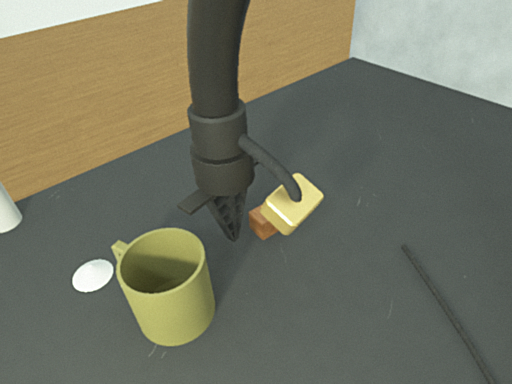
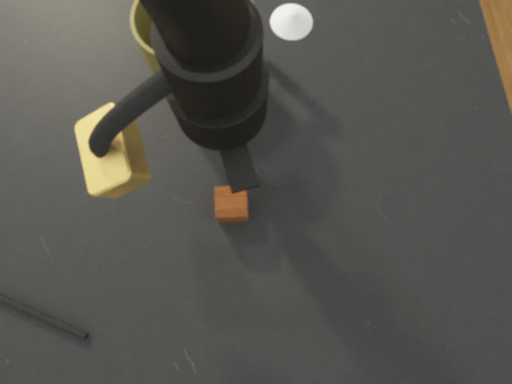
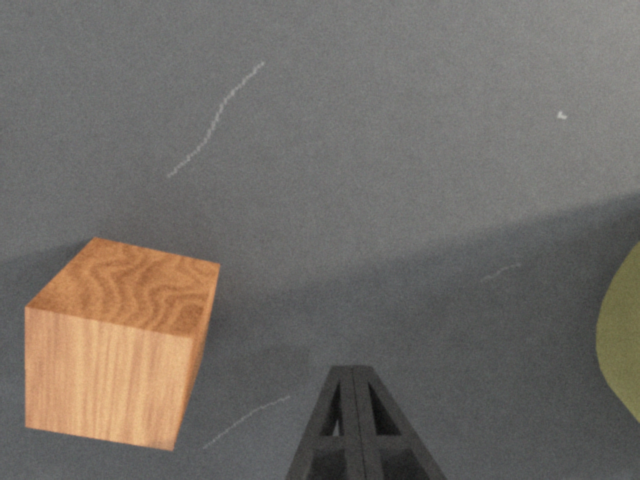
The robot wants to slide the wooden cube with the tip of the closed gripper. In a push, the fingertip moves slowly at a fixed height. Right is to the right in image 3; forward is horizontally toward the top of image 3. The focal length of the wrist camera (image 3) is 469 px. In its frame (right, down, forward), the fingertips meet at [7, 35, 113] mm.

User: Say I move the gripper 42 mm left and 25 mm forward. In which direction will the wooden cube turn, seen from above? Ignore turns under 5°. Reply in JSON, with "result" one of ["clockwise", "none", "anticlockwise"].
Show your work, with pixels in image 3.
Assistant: The push goes from [350, 385] to [158, 298].
In image 3, it goes mostly left.
The center of mass is at [131, 338]. Projected to the push's height, it's at [129, 342].
The push's line passes above the center of mass.
Pushing left, above the center of mass, turns it counterclockwise.
Answer: {"result": "anticlockwise"}
